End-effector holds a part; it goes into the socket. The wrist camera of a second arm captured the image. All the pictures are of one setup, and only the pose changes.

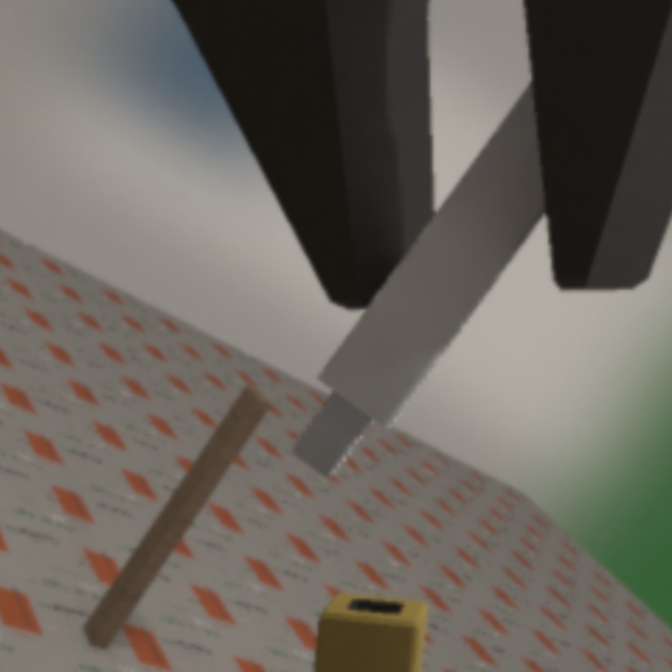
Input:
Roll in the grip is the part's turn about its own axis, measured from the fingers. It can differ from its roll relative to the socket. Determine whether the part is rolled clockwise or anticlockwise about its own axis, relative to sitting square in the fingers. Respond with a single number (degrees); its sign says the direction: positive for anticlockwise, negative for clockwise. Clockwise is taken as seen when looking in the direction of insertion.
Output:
33
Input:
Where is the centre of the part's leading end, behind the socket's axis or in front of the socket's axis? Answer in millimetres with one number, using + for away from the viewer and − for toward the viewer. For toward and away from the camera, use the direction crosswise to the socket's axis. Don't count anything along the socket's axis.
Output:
-1.9
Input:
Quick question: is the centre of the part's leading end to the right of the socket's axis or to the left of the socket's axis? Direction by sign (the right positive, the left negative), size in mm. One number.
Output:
-6.5
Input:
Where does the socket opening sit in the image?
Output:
(375, 606)

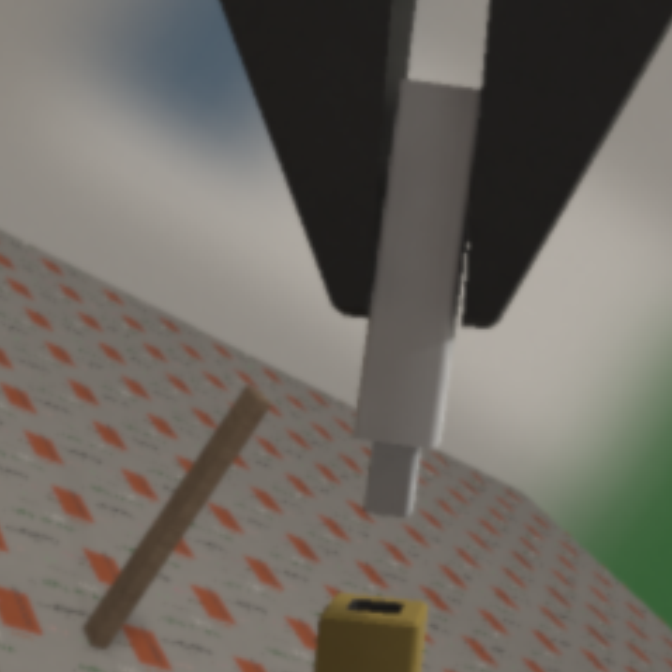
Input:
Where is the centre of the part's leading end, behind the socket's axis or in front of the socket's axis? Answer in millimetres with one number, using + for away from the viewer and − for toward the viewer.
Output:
2.3
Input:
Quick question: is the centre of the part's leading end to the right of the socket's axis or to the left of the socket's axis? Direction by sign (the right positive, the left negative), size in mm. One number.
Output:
0.2
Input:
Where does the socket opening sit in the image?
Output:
(375, 606)
